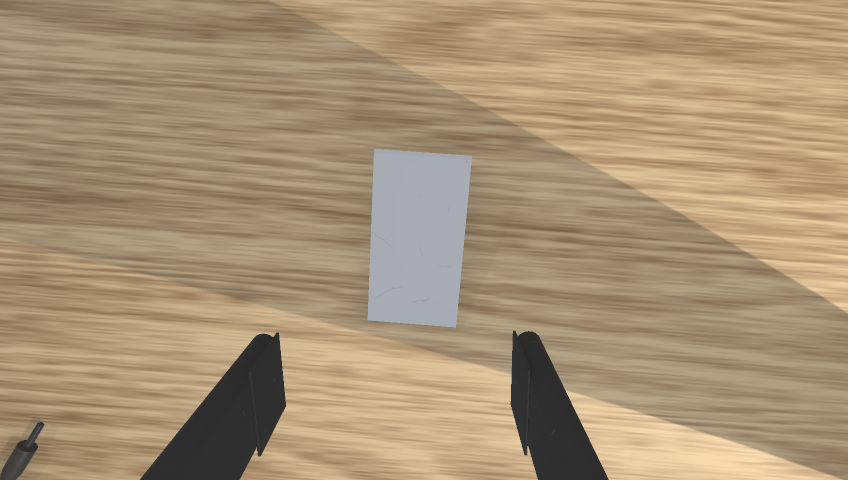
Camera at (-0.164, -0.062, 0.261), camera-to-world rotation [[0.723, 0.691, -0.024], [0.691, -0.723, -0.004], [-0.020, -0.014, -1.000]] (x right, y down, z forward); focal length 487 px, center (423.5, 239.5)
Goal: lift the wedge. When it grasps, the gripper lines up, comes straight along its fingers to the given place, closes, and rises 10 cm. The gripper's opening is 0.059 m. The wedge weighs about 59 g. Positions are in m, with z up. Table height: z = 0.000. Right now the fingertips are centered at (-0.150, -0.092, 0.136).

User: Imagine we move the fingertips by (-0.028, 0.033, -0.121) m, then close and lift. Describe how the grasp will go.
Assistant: It's held firmly, and lifts cleanly.

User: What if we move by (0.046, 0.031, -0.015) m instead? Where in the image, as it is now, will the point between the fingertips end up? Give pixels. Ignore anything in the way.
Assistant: (592, 389)

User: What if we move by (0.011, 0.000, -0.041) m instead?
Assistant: (428, 360)

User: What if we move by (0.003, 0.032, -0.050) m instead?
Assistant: (475, 276)

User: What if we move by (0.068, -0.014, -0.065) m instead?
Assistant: (510, 474)

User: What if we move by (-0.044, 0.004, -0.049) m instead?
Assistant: (327, 241)

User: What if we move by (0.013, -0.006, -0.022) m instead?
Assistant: (419, 393)

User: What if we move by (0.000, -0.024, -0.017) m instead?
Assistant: (343, 414)
